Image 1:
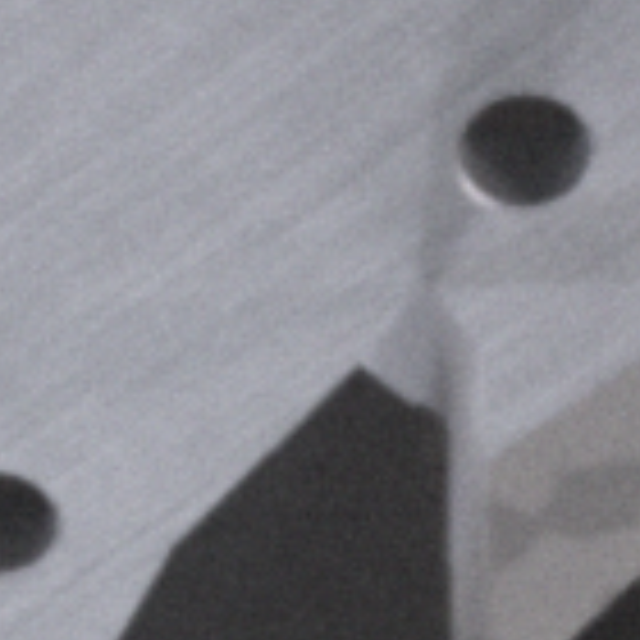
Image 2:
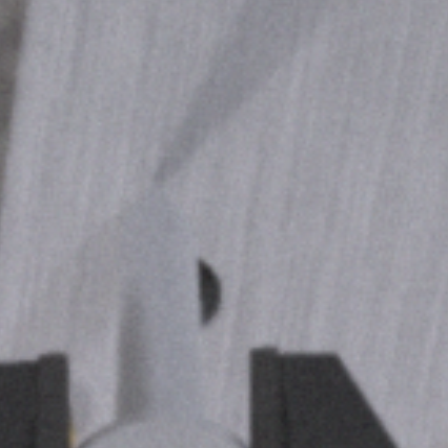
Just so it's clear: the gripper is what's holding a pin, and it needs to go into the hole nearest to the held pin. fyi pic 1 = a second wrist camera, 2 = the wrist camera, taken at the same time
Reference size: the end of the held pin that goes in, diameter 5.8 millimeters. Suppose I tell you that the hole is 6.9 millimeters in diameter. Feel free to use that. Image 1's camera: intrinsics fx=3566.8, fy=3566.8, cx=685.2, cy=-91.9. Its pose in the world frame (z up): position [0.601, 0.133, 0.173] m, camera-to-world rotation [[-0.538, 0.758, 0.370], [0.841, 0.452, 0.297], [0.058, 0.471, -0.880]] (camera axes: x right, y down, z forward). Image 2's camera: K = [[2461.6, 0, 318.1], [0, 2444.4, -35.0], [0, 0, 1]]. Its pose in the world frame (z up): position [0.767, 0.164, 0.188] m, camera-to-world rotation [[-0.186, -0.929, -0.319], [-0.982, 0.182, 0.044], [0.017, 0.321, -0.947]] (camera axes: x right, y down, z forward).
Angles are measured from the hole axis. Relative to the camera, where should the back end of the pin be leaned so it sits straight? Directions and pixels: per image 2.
Toward the camera

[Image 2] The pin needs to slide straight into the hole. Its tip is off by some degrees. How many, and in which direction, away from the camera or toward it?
4 degrees, toward the camera.

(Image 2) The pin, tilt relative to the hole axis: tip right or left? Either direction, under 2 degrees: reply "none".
Left

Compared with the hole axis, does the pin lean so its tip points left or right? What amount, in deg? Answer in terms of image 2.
Left, 3 degrees

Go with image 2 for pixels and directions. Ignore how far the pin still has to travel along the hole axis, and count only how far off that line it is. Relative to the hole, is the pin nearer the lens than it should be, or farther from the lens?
Nearer

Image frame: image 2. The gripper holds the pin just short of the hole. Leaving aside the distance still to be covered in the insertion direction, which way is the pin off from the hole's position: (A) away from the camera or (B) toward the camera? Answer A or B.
B

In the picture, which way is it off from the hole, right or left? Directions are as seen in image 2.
left

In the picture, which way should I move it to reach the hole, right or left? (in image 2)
right
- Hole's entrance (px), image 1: (525, 154)
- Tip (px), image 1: (425, 286)
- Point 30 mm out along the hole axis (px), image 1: (537, 510)
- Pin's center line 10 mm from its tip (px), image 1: (425, 382)
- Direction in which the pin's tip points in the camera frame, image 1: [-0.07, -0.39, 0.92]
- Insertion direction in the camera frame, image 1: [-0.06, -0.47, 0.88]
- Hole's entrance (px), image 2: (177, 295)
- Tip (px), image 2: (155, 184)
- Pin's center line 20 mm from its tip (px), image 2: (158, 320)
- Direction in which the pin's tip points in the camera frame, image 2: [-0.07, -0.39, 0.92]
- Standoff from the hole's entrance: 0.2 mm
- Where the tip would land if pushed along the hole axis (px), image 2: (155, 183)
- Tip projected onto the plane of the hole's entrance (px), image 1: (425, 284)

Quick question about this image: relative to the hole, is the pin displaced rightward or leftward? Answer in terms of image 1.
It's displaced leftward.

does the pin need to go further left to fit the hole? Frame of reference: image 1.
no

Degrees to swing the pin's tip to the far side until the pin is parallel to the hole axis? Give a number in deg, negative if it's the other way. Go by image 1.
-5

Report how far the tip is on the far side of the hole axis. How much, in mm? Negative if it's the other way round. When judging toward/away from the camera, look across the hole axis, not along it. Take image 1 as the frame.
+8.0
